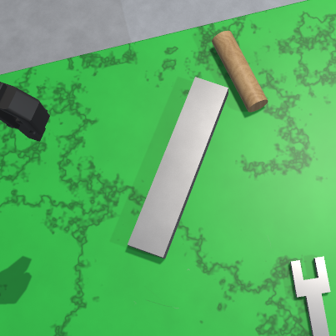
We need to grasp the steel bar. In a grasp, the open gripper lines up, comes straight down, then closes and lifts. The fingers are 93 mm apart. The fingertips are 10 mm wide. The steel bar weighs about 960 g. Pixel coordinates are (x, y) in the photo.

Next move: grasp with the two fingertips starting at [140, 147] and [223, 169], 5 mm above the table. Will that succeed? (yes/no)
yes
